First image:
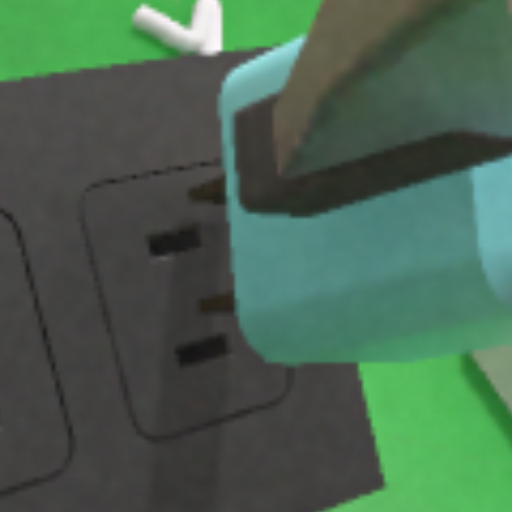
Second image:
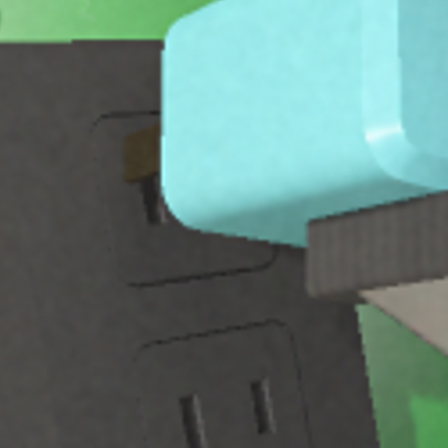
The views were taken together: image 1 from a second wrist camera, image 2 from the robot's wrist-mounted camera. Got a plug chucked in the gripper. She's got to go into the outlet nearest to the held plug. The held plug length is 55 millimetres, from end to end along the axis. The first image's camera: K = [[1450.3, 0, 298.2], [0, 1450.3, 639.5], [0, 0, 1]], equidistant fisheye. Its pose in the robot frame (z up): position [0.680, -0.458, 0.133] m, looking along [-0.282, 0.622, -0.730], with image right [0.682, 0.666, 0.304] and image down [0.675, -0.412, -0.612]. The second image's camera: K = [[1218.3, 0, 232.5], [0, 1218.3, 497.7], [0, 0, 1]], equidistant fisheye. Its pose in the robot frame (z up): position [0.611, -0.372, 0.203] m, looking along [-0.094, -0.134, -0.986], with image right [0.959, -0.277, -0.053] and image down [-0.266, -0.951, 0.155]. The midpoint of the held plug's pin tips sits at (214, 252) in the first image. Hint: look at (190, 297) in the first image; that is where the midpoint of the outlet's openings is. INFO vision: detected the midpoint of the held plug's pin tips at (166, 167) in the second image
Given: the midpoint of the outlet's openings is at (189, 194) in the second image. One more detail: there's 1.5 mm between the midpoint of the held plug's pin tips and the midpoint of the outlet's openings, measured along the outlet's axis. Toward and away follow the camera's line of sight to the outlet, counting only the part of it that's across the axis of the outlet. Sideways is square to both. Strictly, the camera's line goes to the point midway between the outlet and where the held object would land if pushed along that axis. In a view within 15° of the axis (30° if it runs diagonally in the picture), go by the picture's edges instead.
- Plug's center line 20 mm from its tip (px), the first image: (328, 216)
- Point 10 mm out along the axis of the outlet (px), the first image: (245, 284)
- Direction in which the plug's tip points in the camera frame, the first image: [-0.62, -0.02, 0.79]
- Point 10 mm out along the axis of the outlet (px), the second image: (236, 179)
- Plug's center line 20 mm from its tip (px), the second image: (262, 136)
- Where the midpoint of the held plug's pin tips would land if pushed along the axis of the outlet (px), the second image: (160, 170)
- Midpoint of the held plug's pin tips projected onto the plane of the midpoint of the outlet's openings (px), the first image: (206, 254)
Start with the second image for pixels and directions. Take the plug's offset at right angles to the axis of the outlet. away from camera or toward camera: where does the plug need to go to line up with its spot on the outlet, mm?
away from camera, 3 mm
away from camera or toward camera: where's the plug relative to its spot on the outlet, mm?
toward camera, 3 mm
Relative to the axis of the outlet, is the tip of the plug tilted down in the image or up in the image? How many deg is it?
1 degree up
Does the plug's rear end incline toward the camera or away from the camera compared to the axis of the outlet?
Toward
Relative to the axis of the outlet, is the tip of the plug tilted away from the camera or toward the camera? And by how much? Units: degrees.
2 degrees away
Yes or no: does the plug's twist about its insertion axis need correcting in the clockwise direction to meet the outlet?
No
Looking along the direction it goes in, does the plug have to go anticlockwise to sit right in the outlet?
Yes
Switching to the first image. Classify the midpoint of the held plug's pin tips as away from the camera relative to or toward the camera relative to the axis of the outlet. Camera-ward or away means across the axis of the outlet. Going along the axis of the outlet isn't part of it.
Away
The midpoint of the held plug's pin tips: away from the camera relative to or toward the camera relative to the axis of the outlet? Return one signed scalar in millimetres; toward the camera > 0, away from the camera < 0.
-4
